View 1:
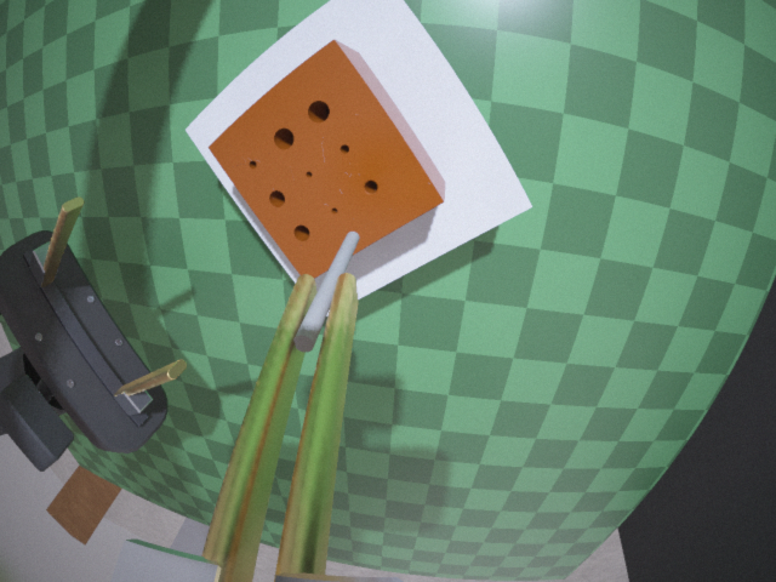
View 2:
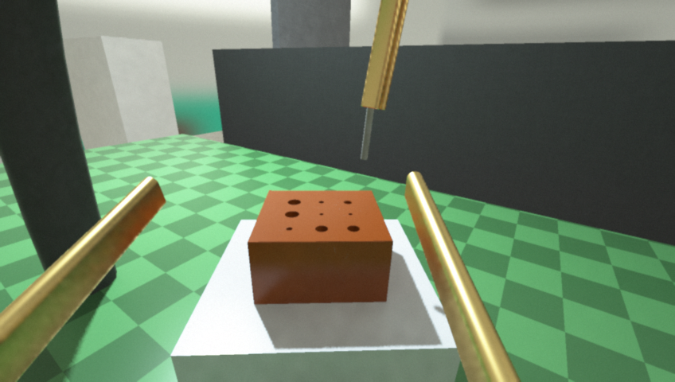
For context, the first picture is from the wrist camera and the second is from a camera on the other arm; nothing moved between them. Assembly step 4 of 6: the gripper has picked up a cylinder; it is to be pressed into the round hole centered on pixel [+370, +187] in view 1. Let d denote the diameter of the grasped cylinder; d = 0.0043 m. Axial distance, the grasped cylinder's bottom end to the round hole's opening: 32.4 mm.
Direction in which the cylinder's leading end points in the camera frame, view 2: [-0.09, 0.93, 0.36]
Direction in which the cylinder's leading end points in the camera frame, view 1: [0.08, -0.51, 0.85]
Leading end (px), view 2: (363, 158)
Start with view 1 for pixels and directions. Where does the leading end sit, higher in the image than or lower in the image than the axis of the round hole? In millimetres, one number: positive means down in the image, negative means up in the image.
9.8
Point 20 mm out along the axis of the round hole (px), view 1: (359, 199)
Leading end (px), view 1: (352, 237)
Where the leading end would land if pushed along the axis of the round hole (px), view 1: (372, 211)
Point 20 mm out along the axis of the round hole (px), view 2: (349, 174)
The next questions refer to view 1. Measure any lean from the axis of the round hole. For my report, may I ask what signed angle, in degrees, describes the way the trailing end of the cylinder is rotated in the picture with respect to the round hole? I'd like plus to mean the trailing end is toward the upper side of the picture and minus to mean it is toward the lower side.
-3°
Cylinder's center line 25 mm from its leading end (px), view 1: (336, 272)
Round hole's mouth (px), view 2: (347, 202)
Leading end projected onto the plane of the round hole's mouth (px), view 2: (361, 205)
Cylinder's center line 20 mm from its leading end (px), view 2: (368, 126)
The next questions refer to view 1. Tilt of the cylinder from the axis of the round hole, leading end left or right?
Left
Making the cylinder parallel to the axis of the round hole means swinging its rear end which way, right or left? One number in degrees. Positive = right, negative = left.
-3
